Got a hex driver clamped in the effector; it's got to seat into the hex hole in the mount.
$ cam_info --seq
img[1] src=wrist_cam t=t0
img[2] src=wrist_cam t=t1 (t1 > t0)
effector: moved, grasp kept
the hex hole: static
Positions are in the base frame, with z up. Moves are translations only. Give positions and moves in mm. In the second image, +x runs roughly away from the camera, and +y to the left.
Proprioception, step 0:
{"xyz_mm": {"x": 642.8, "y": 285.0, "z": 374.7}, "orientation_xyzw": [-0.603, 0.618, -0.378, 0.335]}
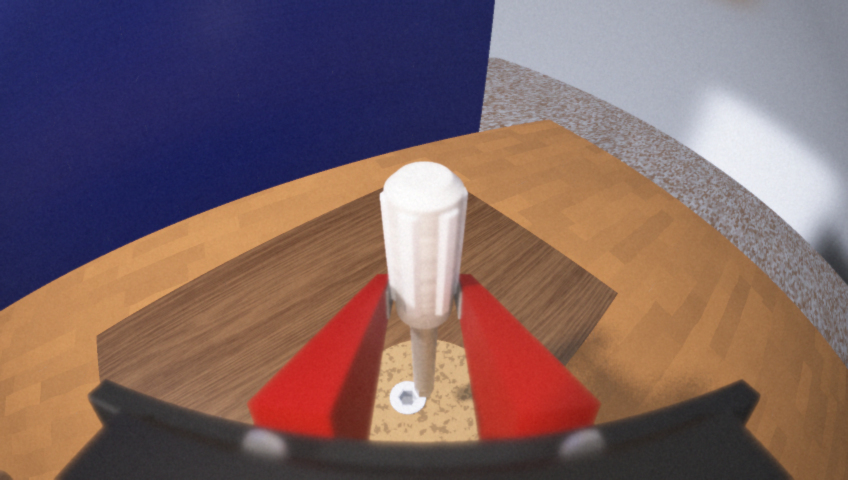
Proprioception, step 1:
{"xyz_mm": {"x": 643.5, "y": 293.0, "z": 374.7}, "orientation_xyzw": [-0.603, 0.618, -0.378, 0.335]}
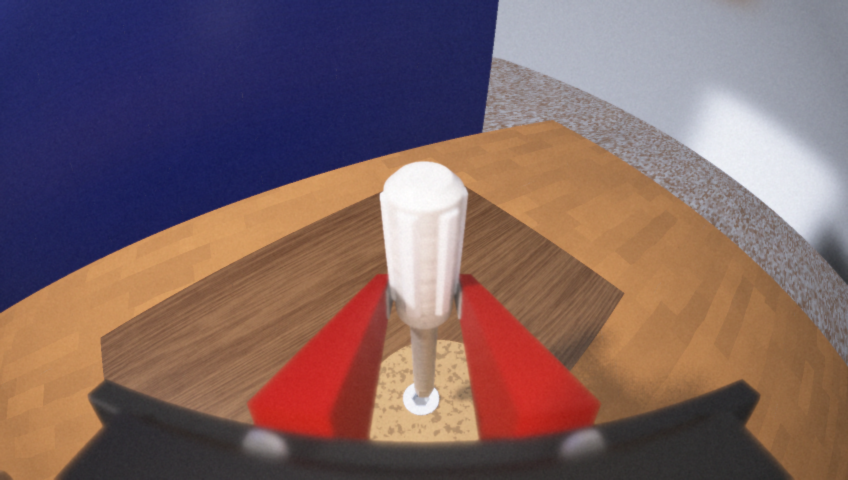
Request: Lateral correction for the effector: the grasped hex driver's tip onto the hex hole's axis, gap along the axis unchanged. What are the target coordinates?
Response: {"x": 649.6, "y": 293.1, "z": 374.7}

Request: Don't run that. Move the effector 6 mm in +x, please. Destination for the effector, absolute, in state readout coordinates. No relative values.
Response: {"x": 649.5, "y": 293.0, "z": 374.7}
